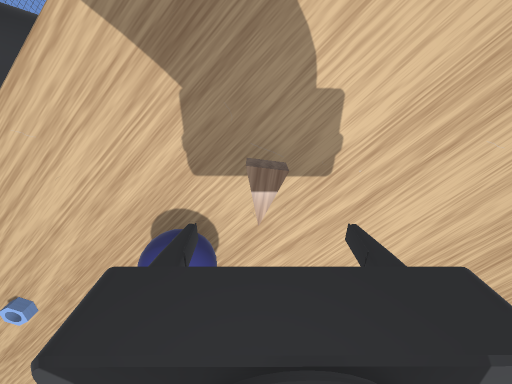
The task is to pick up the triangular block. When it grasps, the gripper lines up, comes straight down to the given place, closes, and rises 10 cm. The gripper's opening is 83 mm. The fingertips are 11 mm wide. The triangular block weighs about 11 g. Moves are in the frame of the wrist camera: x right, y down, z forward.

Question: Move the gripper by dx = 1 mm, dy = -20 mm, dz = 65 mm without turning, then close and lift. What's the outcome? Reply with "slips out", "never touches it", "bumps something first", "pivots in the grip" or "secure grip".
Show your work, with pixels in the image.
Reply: Open fingertips: [218, 194] and [316, 195]
Their height above the table: 8 mm
Way in: clear.
The fingers overlap it by 13 mm from their tips.
Width at the pads: 17 mm
Once gripped, the pads press on it about 20° from head-on.
Weight: about 11 g
Center of mass: [263, 184], 11 mm horizontally from the middle of where it's gripped
The pads can hold that.
Answer: secure grip

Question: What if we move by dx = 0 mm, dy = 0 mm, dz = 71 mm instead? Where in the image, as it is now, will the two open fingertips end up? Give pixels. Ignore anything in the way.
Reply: [218, 217] and [313, 217]

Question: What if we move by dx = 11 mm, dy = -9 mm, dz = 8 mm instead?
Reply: [220, 213] and [359, 214]

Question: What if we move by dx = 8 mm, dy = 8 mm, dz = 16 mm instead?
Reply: [217, 240] and [349, 240]

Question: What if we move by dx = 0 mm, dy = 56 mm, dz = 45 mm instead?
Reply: [213, 294] and [322, 294]

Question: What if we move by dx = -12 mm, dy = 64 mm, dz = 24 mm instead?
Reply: [189, 320] and [313, 320]

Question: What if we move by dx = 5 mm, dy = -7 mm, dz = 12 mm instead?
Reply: [210, 215] and [346, 216]

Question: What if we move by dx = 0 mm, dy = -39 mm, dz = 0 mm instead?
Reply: [197, 161] and [346, 162]

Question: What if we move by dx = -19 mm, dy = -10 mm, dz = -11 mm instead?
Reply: [155, 215] and [318, 215]
